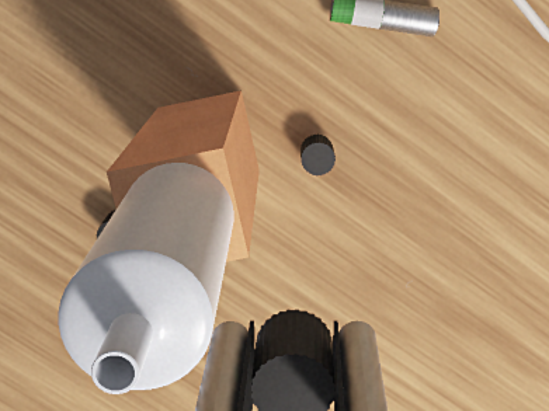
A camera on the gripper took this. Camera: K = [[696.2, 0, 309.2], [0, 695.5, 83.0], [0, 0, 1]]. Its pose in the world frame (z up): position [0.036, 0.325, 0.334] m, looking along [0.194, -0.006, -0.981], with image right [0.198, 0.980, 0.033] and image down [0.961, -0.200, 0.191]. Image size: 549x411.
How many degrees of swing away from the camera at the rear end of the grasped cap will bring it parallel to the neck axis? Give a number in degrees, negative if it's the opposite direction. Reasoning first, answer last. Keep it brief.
If it were straight, the grasped cap would be seen about 31° from end-on
It's seen about 34° from end-on
Its rear end leans 34 - 31 = 3° further from the camera, so its leading end points nearer to the camera
Final answer: -3

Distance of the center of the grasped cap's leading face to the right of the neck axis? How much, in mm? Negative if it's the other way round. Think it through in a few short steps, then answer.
Leading end at (294, 343), neck at (115, 373)
Gap along the axis ≈ 4.0 mm
Pushed straight on, it lands at (294, 333)
Its miss has a component of 167.7 px to the right
Scale that way ≈ 4.52 px/mm
Offset = 167.7 / 4.52 = 37.1 mm
Final answer: 37.1

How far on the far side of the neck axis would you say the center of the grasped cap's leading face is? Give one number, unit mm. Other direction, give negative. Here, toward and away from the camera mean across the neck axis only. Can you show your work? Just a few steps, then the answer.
Leading end at (294, 343), neck at (115, 373)
Gap along the axis ≈ 4.0 mm
Pushed straight on, it lands at (294, 333)
Its miss has a component of 69.8 px nearer to the camera
Scale that way ≈ 4.09 px/mm
Offset = 69.8 / 4.09 = 17.1 mm
Final answer: -17.1

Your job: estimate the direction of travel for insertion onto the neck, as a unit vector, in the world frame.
[0.00, 0.00, -1.00]

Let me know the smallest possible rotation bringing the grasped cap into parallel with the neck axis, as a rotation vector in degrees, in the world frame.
[-2, -3, 0]

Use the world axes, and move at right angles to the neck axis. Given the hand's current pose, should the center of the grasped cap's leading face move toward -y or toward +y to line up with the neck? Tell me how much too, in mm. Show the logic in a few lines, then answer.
Move to the right ≈ -37.1 mm, along [0.40, 0.92, 0.00]
Move further from the camera ≈ 17.1 mm, along [0.92, -0.40, 0.00]
y: -37.1 × 0.92 + 17.1 × -0.4 = -41.0 mm
Final answer: 41.0 mm -y

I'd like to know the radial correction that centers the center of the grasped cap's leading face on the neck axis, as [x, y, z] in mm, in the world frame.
[0.9, -40.9, 0.0]

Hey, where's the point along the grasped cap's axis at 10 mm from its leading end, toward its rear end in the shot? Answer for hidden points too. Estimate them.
(293, 373)

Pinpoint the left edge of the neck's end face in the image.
(91, 369)

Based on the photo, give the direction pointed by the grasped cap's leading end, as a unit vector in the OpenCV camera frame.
[0.00, -0.24, 0.97]

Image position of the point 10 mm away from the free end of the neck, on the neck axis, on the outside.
(103, 401)

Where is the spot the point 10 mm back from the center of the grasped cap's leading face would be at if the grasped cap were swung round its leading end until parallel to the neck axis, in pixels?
(294, 370)
